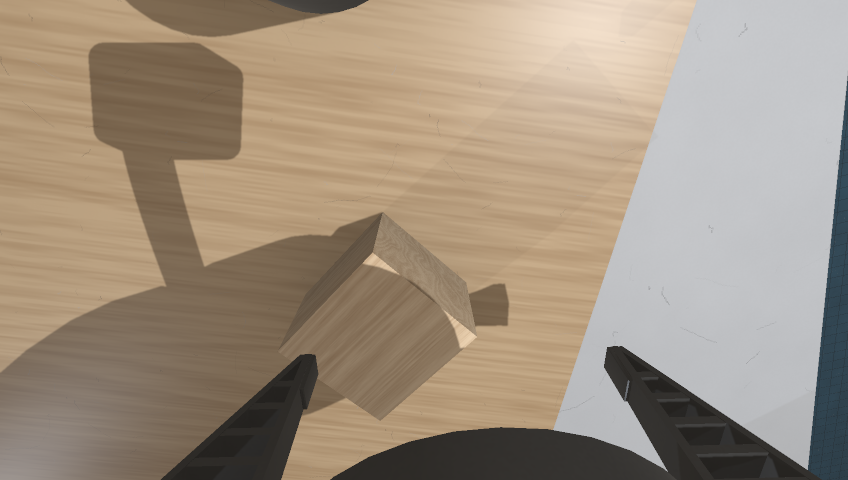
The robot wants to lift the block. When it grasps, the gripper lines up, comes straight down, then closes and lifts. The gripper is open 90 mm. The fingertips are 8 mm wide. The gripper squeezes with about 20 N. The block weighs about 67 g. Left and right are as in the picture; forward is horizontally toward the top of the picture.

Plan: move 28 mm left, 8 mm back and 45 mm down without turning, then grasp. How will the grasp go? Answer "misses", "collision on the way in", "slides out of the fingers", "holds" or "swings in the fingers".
holds

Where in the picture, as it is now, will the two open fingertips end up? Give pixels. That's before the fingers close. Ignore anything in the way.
(275, 308) and (492, 303)

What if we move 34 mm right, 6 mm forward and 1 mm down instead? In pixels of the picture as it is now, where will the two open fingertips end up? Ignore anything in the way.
(426, 346) and (716, 338)

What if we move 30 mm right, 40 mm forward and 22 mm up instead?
(409, 284) and (797, 274)

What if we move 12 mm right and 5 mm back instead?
(357, 376) and (641, 368)
